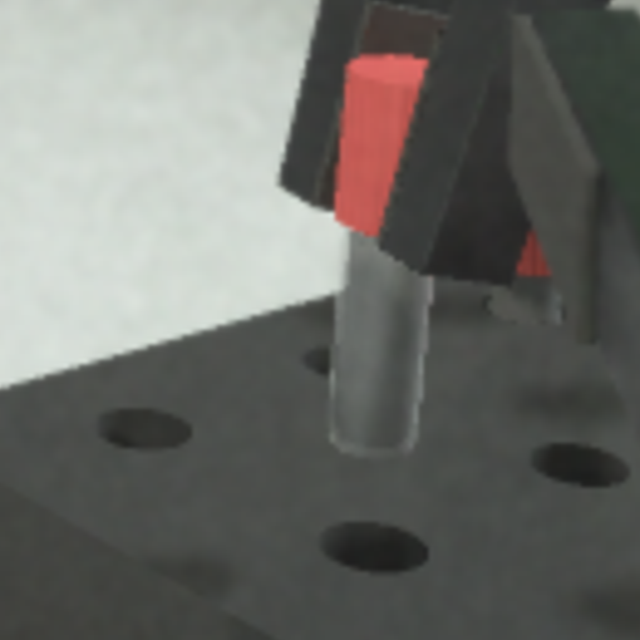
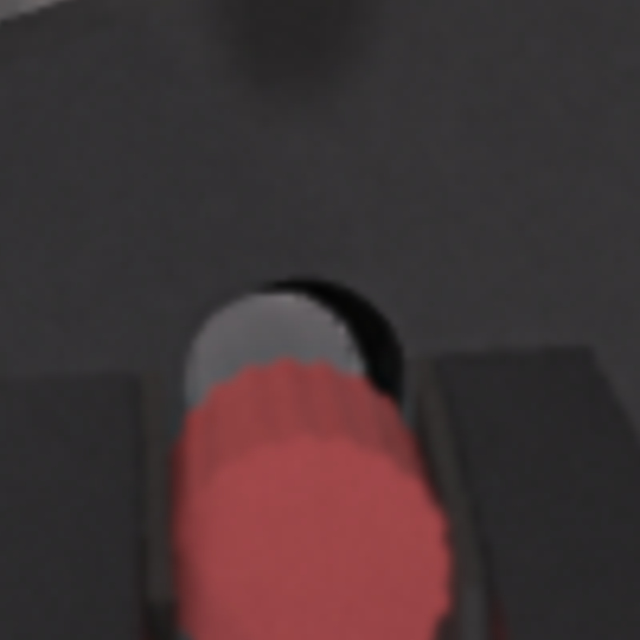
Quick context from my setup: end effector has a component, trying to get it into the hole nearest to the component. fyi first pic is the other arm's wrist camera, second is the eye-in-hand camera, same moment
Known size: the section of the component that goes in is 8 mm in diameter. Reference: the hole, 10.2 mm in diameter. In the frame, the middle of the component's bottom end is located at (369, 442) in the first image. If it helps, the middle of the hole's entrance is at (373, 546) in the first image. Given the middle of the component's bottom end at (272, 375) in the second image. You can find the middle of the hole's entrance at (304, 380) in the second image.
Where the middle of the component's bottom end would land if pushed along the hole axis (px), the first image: (358, 560)
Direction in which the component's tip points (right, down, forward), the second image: [-0.02, -0.15, 0.99]
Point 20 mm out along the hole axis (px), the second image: (327, 474)
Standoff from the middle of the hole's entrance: 11 mm
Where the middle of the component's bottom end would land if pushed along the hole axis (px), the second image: (263, 328)
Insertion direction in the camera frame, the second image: [-0.02, -0.15, 0.99]
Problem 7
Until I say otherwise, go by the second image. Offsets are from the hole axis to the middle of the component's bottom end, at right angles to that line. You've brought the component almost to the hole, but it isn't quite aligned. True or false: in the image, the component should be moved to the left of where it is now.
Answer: False
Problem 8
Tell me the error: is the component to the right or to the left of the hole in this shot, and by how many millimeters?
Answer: To the left, 2 millimeters
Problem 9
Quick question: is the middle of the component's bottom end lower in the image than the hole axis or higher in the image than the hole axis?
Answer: Higher
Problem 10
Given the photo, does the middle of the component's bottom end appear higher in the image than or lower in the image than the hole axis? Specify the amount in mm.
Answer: Higher, 3 mm
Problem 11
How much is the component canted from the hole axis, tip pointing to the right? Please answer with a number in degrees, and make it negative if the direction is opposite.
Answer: 0
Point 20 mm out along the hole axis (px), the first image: (393, 340)
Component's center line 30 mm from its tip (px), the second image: (305, 541)
